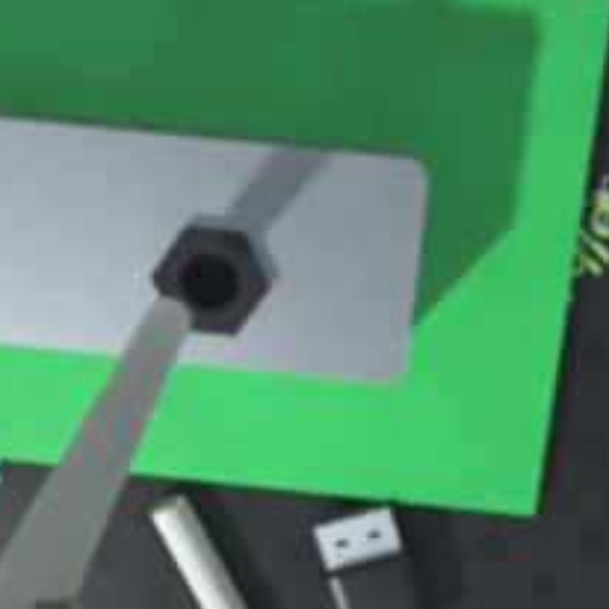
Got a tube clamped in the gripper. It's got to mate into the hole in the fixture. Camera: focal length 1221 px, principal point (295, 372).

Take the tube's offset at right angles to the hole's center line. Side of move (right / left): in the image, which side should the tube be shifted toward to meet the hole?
Right

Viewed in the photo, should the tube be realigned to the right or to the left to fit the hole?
Right

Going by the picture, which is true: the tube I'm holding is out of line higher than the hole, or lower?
lower

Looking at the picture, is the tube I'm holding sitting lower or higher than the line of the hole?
lower

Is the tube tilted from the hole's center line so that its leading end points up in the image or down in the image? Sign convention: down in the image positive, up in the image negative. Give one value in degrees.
-2

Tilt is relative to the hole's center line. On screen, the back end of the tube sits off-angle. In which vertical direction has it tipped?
Down

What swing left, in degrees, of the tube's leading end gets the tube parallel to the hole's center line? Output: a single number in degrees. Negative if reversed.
-1

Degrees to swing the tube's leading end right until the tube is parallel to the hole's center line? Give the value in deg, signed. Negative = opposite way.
+1

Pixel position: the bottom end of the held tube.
(167, 320)

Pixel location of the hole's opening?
(209, 282)

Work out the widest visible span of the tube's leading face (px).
47 px

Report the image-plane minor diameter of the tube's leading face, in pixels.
44 px

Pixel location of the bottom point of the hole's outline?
(210, 310)

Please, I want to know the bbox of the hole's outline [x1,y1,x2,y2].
[181, 254, 237, 310]

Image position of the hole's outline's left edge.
(181, 282)

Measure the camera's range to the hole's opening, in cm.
19.3 cm

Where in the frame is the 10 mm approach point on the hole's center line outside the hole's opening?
(201, 295)

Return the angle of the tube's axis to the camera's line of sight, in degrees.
17°

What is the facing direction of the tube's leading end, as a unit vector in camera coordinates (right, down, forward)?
[0.03, -0.30, 0.95]

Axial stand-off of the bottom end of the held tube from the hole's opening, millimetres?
Unclear when looking along the axis: probably 7 to 27 mm. A side view would settle it.

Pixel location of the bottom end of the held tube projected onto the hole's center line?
(199, 297)

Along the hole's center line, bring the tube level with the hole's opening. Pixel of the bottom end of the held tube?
(179, 304)
